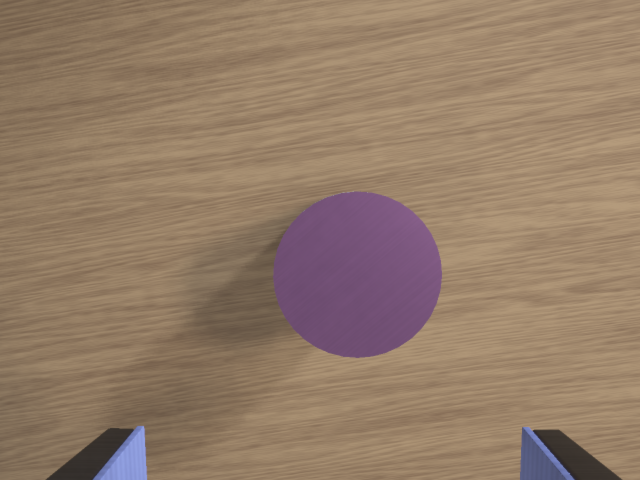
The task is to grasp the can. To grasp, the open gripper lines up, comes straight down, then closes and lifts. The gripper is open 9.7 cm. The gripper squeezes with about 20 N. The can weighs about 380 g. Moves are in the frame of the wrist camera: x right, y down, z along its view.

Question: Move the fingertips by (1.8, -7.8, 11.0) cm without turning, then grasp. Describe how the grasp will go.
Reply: It slips out as the fingers close.

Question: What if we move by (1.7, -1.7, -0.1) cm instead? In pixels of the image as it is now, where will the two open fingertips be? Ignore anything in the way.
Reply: (210, 392) and (590, 392)

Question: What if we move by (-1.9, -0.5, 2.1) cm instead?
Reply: (111, 406) and (424, 406)
